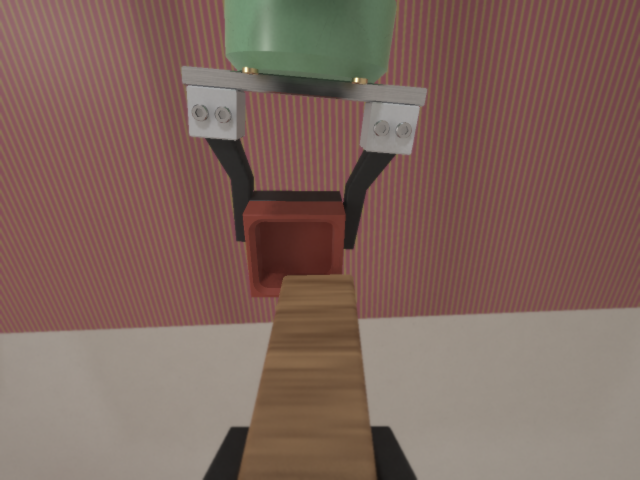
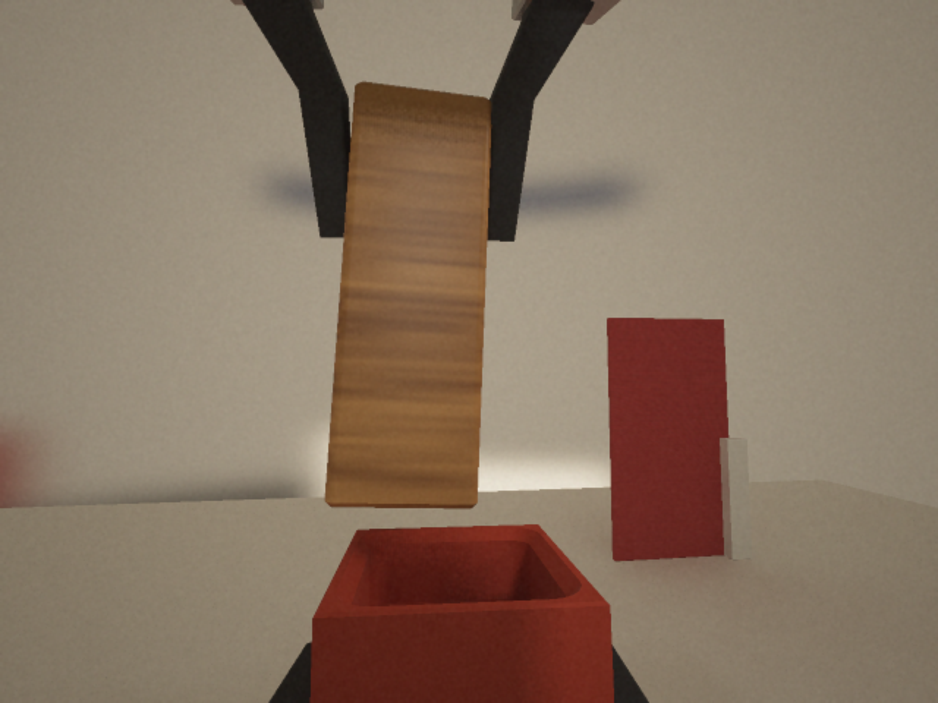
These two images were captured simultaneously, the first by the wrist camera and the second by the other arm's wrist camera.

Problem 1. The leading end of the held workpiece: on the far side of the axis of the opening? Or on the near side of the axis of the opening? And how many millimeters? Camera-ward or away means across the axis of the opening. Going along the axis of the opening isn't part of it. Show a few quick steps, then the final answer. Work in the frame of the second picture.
The second picture: tip at (401, 493), opening at (455, 557)
The first picture: tip at (319, 301), opening at (295, 259)
Let g be the gap along the axis, d the offset away from the second picture's camera, and s the offset to the right in the second picture
s ≈ -9.5 mm
In the second picture it looks 11.4 mm out along the axis: 0.95 g + 0.31 d + 0.02 s = 11.4
In the first picture it looks 15.4 mm out along the axis: 0.52 g + 0.85 d + 0.08 s = 15.4
Solving: g = 7.5 mm, d = 14.4 mm
Answer: 14.4 mm to the far side
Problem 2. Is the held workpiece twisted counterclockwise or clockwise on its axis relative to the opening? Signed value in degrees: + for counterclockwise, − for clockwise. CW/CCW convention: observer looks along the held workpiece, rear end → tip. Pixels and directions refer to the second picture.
4
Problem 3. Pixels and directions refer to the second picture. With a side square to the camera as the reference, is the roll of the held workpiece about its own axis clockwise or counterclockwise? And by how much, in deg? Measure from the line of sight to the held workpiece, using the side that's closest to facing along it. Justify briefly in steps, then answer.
Across its tip, its midline runs from (337, 492) to (462, 494)
Square to the camera, that would run from (337, 492) to (463, 494)
So it's rolled about 2° counterclockwise
Answer: 2° counterclockwise
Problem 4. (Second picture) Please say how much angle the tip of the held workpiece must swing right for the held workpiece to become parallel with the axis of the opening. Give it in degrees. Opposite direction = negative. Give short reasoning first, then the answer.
Tip at (401, 493)
50 mm back along its center line: (415, 243)
If it were straight, that would be at (402, 242)
The difference has a component of 12.0 px right
At about 4.9 px/mm, that's 12.0 / 4.9 = 2.4 mm
Its rear end leans asin(2.4 / 50) = 3° that way, so its tip points left
Answer: 3
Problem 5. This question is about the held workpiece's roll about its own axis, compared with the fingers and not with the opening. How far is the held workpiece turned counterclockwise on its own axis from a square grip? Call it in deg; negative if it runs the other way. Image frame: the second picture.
4
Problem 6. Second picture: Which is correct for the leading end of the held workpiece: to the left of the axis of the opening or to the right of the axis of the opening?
Left
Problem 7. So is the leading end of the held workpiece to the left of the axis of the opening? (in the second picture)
Yes
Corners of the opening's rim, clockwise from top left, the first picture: (253, 223), (335, 224), (332, 291), (258, 290)
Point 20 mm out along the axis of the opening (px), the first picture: (292, 290)
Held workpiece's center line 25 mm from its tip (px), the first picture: (317, 352)
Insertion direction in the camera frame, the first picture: [-0.01, -0.45, 0.89]
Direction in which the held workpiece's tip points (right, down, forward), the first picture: [0.04, -0.45, 0.89]
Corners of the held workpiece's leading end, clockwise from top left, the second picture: (343, 481), (455, 483), (473, 508), (328, 507)
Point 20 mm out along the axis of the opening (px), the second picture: (454, 432)
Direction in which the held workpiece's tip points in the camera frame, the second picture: [-0.04, 0.99, -0.12]
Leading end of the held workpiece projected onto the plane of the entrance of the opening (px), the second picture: (401, 533)
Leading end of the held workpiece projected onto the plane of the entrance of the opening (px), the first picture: (319, 290)
